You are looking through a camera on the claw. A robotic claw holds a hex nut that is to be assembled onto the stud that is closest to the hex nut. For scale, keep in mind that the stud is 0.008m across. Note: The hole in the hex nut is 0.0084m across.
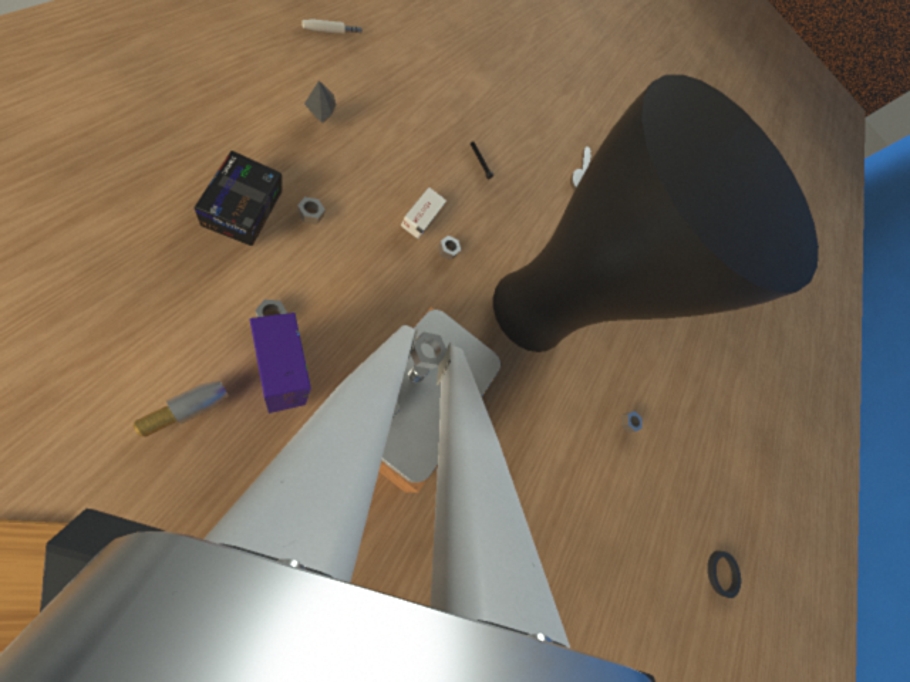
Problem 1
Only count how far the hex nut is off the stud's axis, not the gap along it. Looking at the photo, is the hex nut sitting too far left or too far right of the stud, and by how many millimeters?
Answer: Too far left, 3.2 mm
